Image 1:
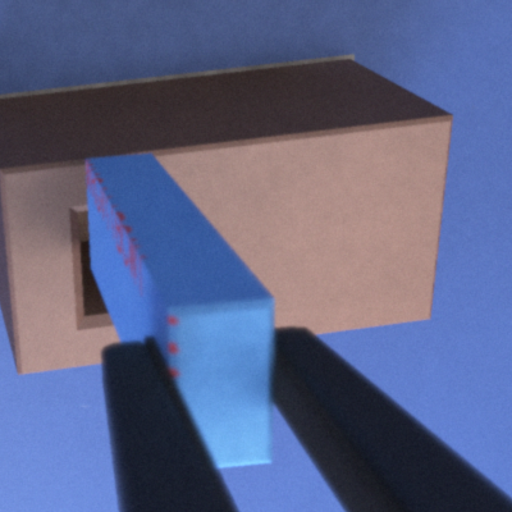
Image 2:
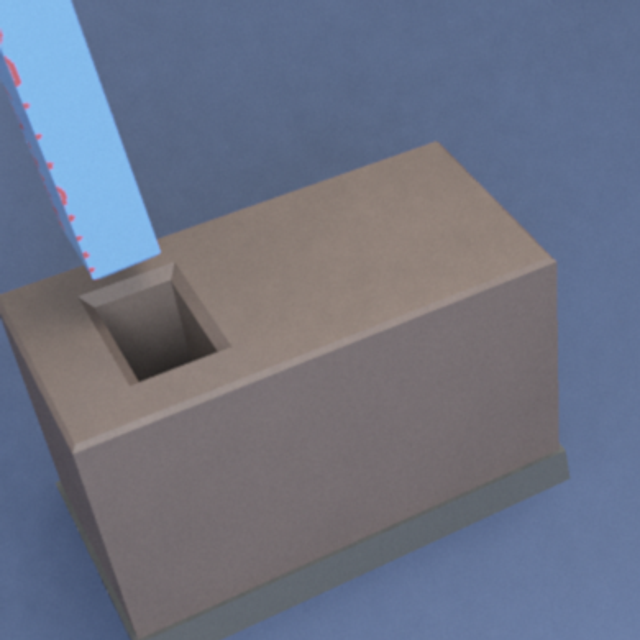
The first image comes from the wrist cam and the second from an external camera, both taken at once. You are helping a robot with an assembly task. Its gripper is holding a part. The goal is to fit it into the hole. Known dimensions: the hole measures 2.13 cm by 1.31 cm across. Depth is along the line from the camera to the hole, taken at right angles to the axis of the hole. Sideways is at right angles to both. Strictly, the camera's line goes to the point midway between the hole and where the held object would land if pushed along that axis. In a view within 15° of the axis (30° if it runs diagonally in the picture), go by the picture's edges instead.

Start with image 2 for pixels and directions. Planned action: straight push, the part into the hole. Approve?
Not yet. Swing the part's tail end 4° right and 5° towards the camera, pivoting on its tip. Shift the part 3.1 mm right and 13.2 mm towards the camera. Then slide it straight in.
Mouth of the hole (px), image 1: [117, 264]
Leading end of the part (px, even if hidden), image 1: [120, 210]
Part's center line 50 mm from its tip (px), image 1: [180, 314]
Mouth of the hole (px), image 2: [153, 321]
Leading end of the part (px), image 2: [110, 242]
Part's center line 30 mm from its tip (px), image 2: [47, 76]
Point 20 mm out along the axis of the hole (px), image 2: [125, 220]
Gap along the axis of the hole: 7.2 mm
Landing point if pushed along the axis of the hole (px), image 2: [120, 276]
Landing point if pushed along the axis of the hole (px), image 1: [111, 196]
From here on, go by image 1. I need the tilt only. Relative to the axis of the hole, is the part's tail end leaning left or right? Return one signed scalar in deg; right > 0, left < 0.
-1
